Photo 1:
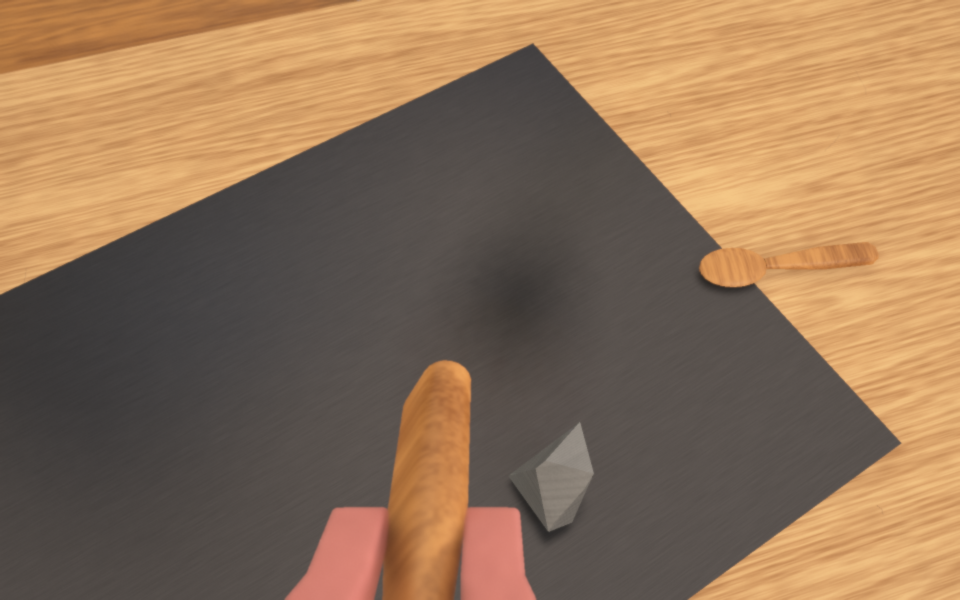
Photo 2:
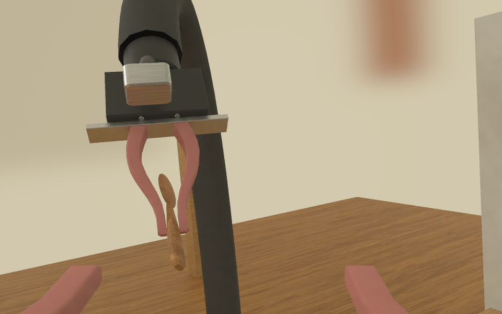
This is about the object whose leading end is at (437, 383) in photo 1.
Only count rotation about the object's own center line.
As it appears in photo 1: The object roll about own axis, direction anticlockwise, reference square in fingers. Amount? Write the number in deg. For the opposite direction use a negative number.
-30
